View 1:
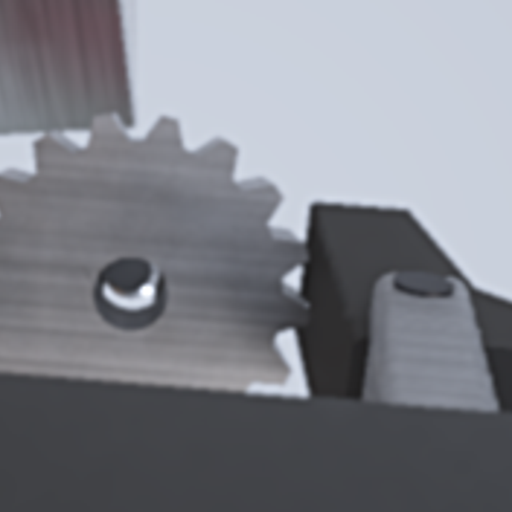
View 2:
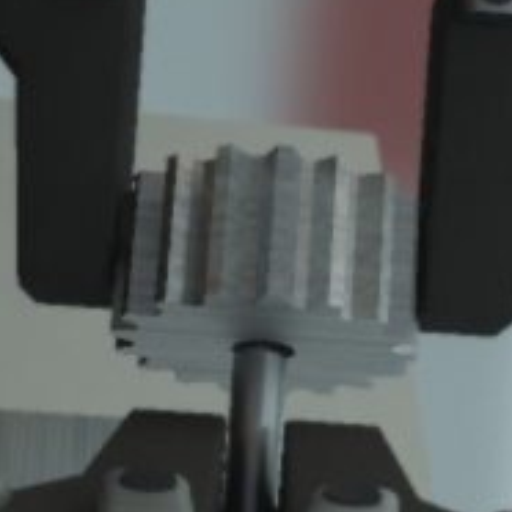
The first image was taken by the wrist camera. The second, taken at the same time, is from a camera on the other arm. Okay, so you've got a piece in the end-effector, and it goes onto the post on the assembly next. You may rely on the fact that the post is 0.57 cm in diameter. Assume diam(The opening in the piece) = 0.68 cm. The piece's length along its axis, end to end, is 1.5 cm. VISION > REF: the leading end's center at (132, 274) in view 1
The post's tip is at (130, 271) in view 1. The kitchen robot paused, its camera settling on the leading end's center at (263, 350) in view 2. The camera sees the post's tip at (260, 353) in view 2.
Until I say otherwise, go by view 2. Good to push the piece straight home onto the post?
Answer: Yes. It's lined up and straight, so guide it straight on.
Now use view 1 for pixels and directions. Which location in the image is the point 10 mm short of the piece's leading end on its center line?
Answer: (131, 286)
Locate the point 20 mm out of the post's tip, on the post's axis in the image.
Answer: (127, 295)
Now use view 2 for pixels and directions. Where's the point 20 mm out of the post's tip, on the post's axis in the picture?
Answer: (273, 179)
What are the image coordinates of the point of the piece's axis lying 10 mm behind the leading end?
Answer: (269, 261)
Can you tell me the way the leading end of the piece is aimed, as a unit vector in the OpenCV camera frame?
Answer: [-0.07, 0.97, -0.23]
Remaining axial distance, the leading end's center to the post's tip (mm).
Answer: 0.3 mm
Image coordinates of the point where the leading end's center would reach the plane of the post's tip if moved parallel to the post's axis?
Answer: (262, 353)
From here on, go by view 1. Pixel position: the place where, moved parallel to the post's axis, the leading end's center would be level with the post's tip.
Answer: (132, 274)
